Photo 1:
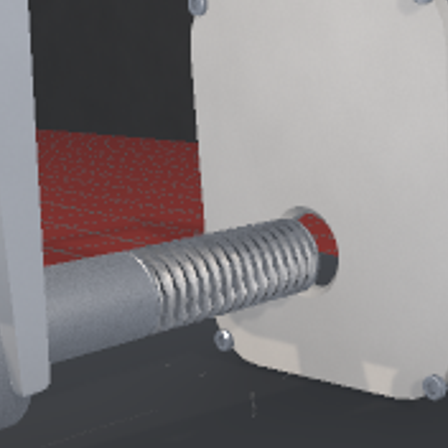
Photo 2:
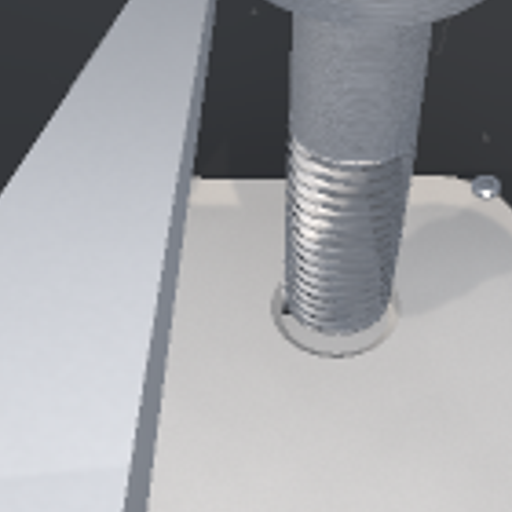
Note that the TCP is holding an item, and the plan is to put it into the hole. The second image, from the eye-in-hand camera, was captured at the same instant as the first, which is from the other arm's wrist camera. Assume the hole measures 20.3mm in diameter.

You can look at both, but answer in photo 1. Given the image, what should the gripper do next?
It's lined up and straight, so guide it straight in.
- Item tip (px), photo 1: (294, 254)
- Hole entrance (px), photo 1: (304, 252)
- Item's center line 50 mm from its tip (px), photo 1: (123, 296)
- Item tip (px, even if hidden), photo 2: (336, 296)
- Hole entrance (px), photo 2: (336, 306)
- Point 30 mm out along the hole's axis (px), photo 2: (344, 213)
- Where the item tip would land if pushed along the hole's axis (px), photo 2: (336, 306)
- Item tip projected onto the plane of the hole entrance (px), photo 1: (304, 252)
